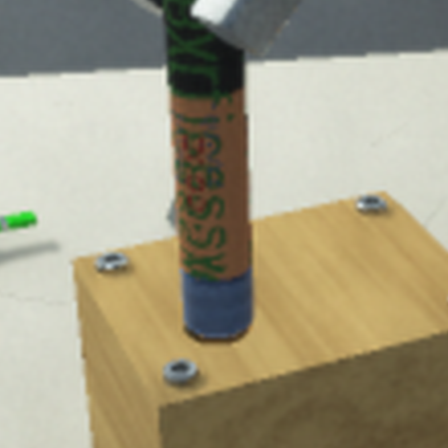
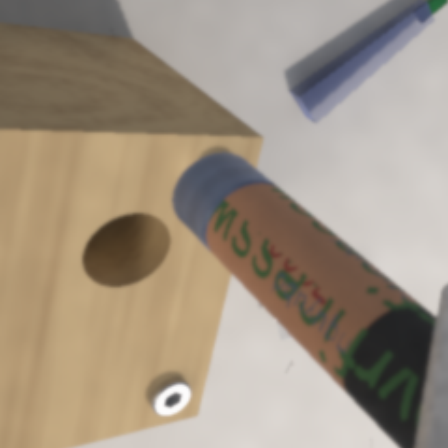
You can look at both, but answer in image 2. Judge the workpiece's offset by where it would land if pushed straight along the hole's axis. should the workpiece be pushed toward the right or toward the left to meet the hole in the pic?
toward the left
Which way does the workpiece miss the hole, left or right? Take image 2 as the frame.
right
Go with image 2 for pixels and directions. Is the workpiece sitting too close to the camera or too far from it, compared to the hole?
Too close
